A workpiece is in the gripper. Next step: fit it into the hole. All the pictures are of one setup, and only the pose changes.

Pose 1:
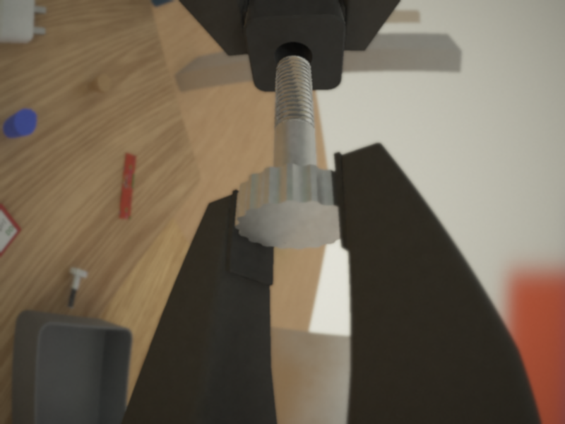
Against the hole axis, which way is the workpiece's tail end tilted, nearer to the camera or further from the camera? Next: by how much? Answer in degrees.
0°
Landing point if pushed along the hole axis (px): (293, 57)
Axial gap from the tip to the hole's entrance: 4.4 mm

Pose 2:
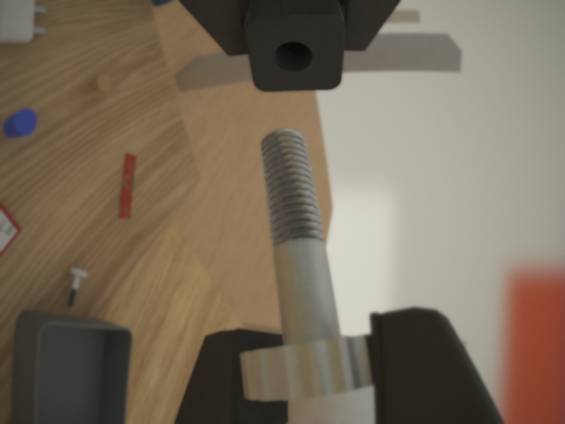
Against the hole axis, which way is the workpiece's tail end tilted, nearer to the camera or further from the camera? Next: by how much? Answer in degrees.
Nearer, 1°
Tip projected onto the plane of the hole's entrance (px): (284, 46)
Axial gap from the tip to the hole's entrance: 29.0 mm

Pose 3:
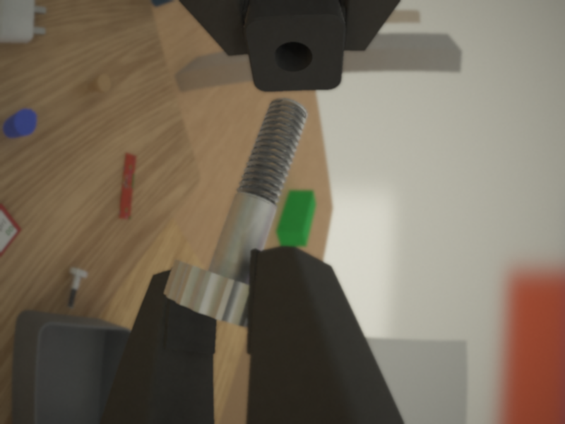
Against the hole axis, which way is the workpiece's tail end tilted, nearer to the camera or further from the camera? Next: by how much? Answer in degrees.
Further, 11°
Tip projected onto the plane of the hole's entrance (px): (288, 51)
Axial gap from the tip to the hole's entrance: 19.5 mm

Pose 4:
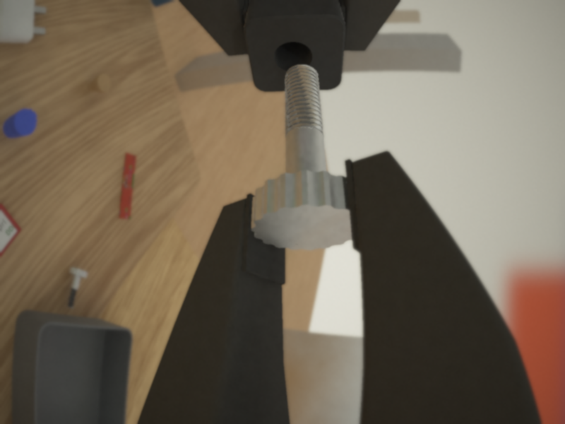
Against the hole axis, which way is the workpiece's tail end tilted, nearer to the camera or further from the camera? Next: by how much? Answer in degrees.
0°
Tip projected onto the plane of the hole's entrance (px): (301, 67)
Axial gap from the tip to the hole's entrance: 3.5 mm

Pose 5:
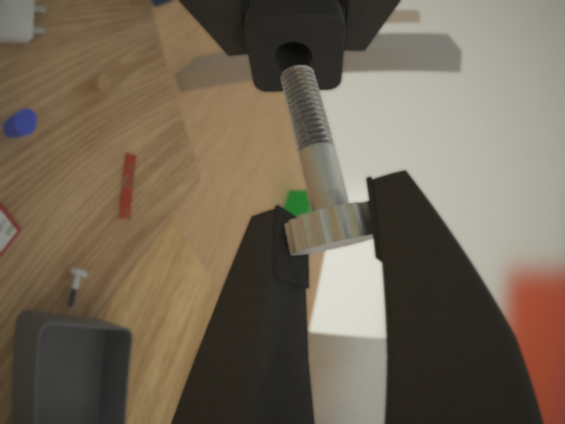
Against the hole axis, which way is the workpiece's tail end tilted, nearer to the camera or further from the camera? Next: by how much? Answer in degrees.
Further, 15°
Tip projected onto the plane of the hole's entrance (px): (296, 61)
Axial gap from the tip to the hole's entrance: 5.1 mm

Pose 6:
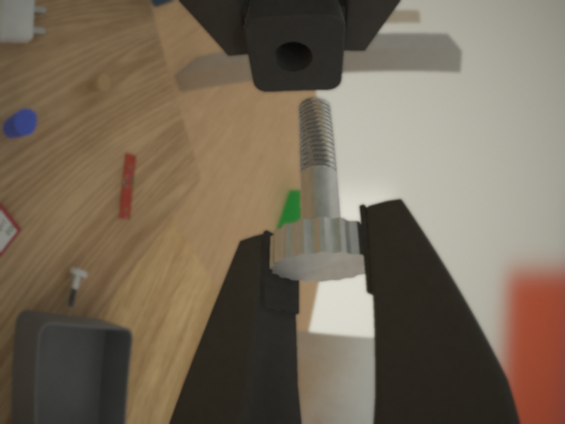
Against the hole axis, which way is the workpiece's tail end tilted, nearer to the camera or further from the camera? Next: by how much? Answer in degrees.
0°
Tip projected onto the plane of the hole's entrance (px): (312, 84)
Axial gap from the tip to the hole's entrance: 8.5 mm

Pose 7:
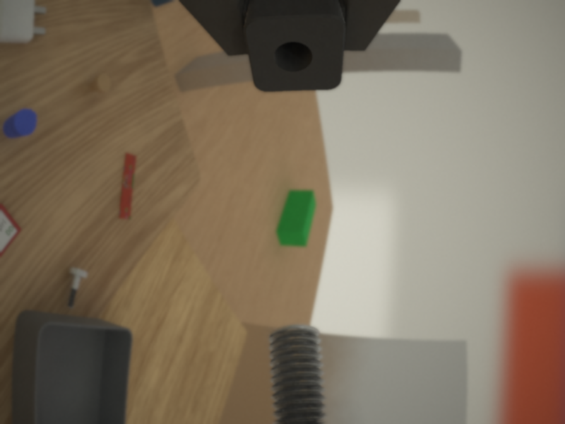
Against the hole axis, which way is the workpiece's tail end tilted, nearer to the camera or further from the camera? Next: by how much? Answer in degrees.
Nearer, 15°
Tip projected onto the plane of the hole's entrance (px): (292, 66)
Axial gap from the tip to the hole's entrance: 60.1 mm

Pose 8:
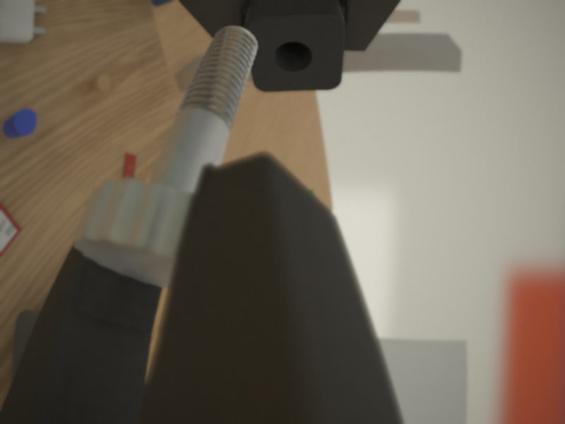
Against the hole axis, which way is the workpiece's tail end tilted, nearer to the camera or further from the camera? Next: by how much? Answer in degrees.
Further, 1°
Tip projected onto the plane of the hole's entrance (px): (245, 1)
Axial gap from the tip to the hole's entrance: 16.8 mm
